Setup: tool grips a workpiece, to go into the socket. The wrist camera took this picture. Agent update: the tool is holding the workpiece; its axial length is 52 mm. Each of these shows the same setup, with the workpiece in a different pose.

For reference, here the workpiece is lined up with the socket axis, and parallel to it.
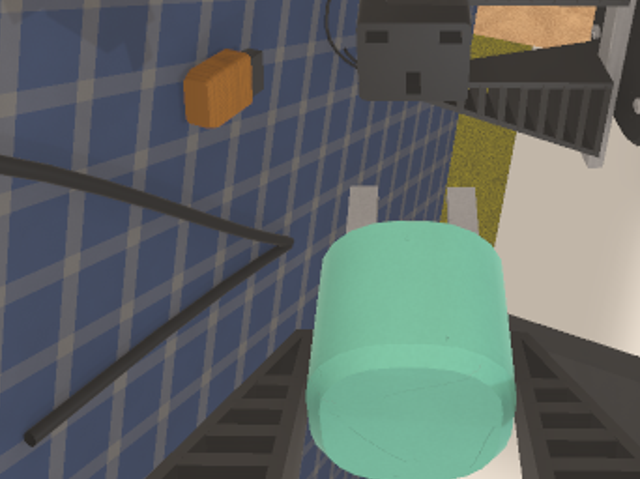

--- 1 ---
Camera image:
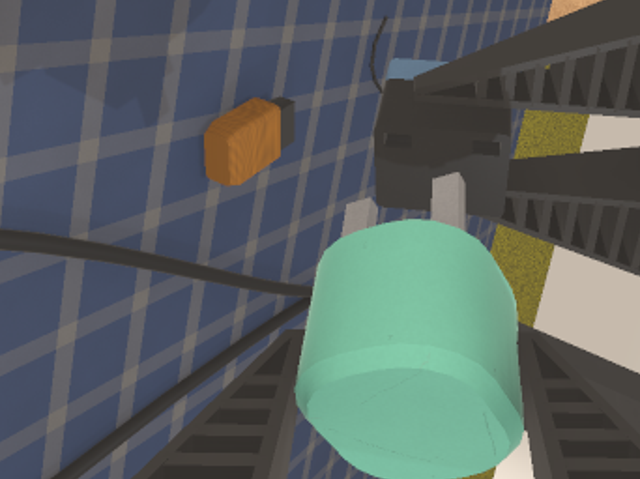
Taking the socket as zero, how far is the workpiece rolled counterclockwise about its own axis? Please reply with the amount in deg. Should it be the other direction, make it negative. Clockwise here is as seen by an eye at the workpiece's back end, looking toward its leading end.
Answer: 25
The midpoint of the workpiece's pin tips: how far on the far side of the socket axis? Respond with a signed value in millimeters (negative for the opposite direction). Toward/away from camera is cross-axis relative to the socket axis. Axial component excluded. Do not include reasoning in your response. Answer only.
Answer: -1
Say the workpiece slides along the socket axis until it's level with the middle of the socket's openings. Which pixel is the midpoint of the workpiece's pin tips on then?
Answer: (429, 167)
